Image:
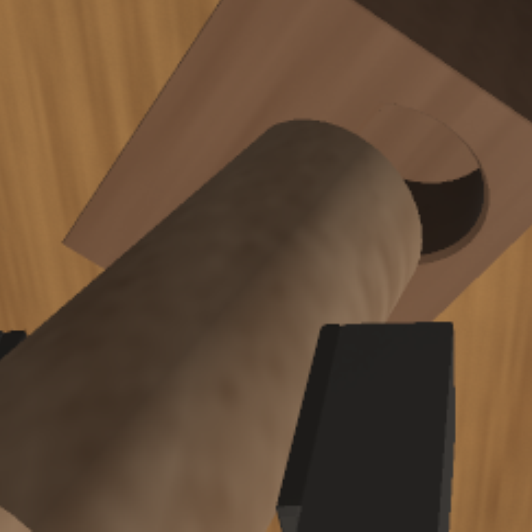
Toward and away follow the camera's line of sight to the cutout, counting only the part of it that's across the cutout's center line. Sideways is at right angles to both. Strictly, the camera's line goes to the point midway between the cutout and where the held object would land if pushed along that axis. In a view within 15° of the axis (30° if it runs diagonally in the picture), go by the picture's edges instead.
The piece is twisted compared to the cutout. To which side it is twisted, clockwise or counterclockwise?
Counterclockwise

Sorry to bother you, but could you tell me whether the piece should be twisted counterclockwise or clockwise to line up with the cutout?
Clockwise

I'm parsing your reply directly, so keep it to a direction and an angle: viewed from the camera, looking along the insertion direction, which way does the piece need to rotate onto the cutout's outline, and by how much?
clockwise 34°

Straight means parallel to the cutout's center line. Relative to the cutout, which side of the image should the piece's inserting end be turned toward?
Left

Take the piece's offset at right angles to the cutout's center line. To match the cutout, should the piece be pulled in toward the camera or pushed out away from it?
Pushed out

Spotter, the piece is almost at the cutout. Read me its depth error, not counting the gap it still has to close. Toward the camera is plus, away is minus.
+3 mm

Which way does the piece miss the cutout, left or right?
left

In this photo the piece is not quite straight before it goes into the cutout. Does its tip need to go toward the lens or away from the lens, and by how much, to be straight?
Toward the lens, 3°
